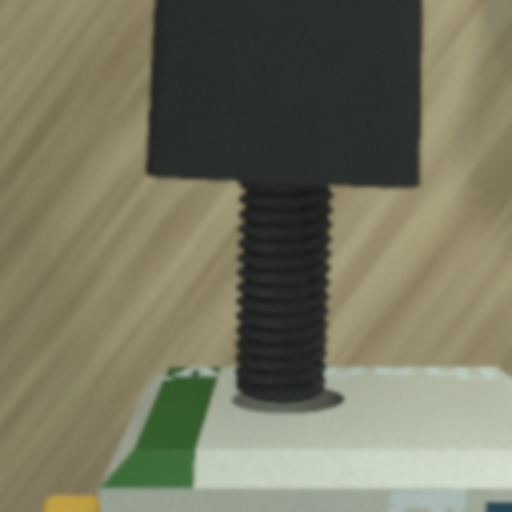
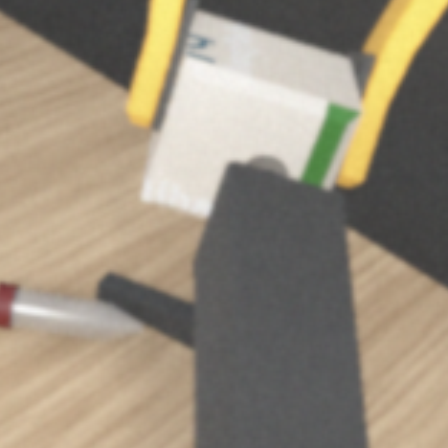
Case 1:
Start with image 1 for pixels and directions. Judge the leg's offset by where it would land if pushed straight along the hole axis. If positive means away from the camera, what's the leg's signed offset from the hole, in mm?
+2 mm
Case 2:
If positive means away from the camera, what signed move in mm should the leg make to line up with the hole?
-2 mm
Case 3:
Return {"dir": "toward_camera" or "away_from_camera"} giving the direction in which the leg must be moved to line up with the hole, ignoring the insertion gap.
{"dir": "toward_camera"}
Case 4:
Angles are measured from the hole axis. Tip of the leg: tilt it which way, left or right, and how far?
2° to the right
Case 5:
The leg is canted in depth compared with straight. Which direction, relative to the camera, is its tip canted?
Away from the camera
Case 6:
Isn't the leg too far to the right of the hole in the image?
No
